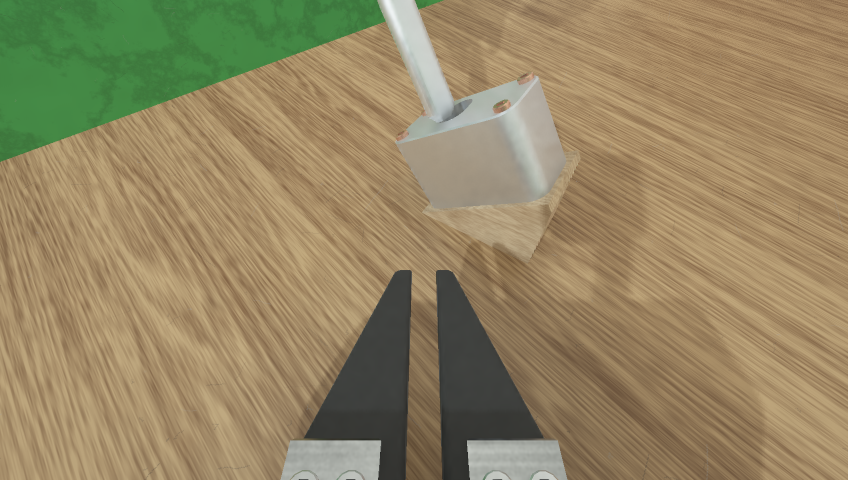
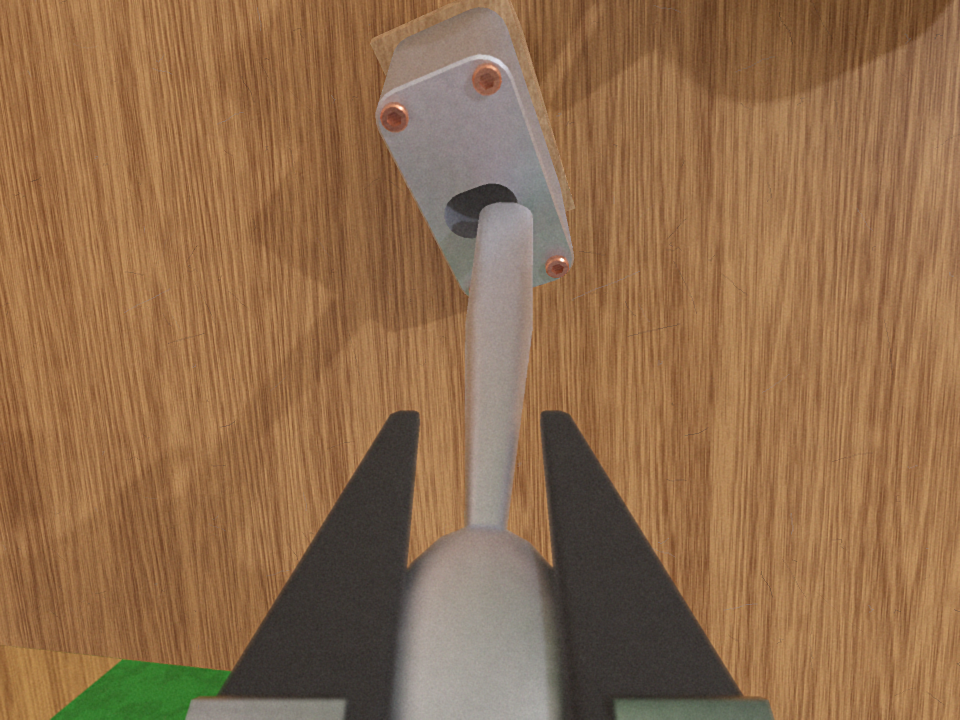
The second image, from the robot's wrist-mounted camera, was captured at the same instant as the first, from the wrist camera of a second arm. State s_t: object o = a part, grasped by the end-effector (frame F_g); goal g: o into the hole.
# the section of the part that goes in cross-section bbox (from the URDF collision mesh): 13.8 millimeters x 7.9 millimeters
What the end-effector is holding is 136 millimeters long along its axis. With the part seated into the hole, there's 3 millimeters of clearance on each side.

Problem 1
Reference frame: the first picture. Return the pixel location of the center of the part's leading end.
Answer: (444, 118)
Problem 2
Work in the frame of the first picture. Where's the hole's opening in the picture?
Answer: (455, 110)
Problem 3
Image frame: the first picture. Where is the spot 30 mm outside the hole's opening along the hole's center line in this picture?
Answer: (423, 43)
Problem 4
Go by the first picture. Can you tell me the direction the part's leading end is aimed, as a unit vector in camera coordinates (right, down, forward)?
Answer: [0.41, 0.77, 0.48]
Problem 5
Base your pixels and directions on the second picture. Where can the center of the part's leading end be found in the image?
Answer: (506, 210)
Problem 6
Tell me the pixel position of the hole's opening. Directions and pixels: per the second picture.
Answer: (481, 211)
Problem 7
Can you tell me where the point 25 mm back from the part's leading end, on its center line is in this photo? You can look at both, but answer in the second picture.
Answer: (502, 264)
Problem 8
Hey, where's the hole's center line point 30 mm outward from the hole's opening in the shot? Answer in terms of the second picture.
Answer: (481, 279)
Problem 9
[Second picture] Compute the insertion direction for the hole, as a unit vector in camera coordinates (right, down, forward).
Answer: [0.00, -0.69, 0.73]
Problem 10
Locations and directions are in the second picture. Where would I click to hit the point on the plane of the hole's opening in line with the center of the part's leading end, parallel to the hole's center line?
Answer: (506, 209)
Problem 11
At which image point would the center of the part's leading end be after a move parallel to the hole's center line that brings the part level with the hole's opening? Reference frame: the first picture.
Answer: (445, 118)
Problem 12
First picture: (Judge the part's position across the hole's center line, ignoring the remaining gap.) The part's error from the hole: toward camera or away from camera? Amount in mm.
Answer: Toward camera, 3.7 mm.
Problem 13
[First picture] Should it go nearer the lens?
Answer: No
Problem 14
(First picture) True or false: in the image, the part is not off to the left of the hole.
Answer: False
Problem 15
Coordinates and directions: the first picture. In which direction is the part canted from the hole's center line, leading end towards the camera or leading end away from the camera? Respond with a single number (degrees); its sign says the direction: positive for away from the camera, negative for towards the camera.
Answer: -1
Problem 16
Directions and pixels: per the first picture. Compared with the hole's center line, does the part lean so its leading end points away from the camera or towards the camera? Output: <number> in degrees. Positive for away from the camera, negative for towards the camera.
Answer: -1
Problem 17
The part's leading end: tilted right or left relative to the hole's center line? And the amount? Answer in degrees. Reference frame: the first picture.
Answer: 4° left
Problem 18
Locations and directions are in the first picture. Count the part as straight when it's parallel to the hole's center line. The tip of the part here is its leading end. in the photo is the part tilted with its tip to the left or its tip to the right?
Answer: left
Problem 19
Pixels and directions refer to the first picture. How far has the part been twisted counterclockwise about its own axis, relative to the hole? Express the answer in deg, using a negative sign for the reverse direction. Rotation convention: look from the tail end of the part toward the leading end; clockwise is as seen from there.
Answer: -22
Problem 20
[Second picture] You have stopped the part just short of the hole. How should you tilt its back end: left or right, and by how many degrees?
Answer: Right, 4°
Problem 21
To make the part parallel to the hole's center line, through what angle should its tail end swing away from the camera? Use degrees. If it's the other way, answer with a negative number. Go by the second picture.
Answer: 1
